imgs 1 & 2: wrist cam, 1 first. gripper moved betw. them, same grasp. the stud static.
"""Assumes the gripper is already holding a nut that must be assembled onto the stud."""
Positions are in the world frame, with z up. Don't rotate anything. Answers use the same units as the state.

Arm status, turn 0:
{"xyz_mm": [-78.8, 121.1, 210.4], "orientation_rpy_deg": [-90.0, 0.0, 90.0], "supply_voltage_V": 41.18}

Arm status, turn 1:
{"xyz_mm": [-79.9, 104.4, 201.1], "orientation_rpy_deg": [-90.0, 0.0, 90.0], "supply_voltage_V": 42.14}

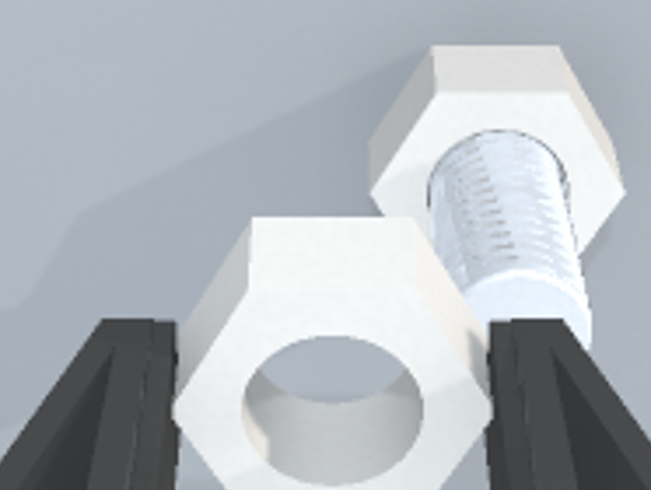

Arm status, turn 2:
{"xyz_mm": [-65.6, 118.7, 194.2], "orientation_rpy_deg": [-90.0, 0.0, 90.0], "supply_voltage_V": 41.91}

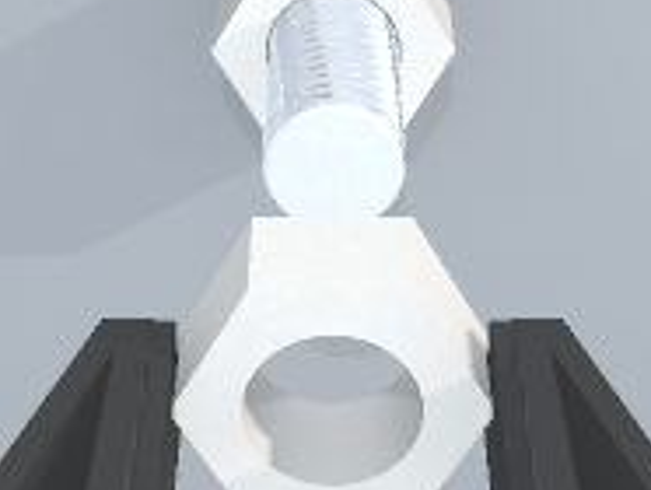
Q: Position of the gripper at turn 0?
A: [-78.8, 121.1, 210.4]

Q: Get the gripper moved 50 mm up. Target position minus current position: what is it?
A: [0.0, 0.0, 50.0]
